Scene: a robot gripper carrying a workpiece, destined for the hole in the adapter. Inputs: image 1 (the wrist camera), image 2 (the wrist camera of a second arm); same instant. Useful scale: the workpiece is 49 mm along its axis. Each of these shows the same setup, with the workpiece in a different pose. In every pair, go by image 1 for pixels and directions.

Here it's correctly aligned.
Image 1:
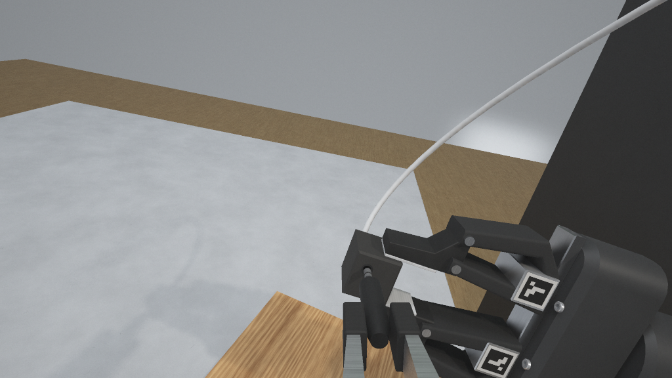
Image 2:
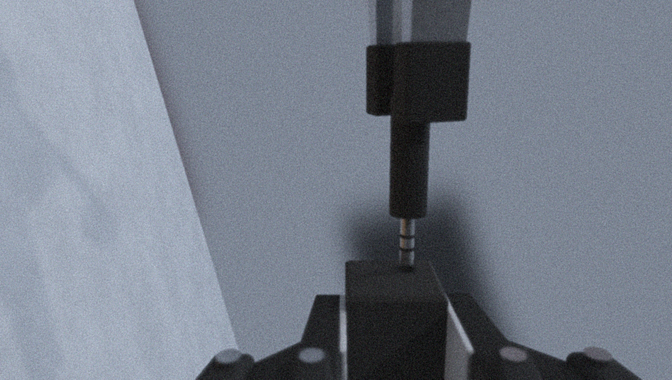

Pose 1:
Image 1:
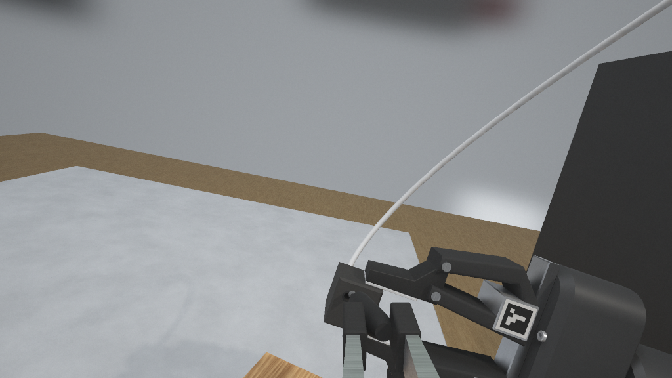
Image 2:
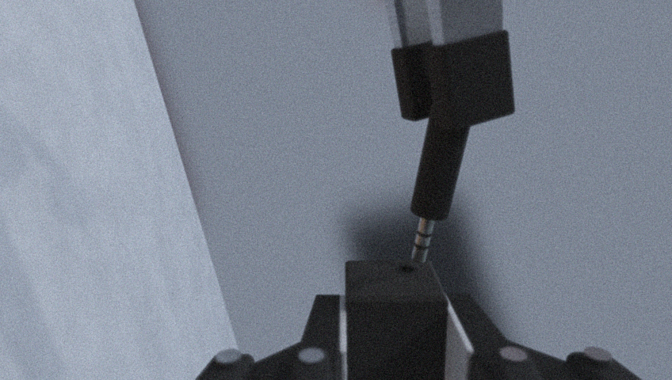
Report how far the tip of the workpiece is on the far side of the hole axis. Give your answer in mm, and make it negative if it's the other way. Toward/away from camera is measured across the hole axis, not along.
-2.2
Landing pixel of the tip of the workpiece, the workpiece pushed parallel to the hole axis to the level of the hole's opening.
[351, 291]
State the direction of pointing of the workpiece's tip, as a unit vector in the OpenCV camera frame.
[-0.17, 0.04, 0.98]
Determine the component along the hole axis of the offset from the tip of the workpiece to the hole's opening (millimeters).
2.8

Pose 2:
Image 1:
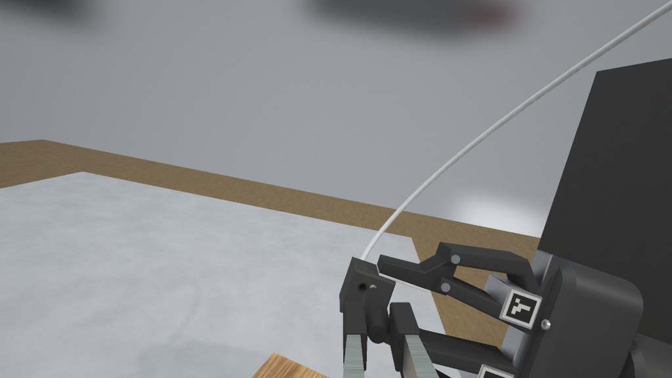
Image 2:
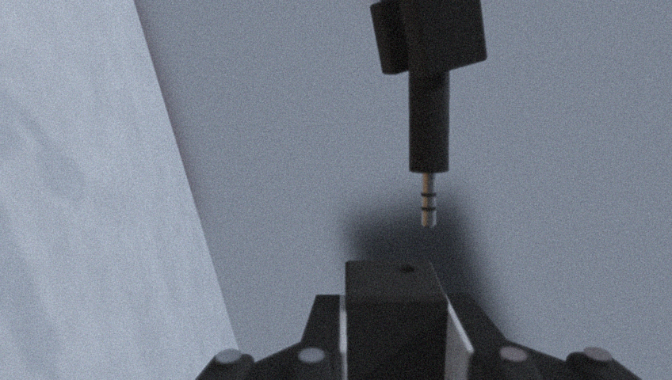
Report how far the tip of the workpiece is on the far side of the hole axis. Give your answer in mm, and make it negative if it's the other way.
-2.7
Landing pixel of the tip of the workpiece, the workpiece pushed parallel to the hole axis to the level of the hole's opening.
[370, 280]
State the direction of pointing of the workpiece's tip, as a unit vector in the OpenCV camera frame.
[0.07, -0.03, 1.00]
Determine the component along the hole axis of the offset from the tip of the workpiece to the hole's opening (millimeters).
12.6
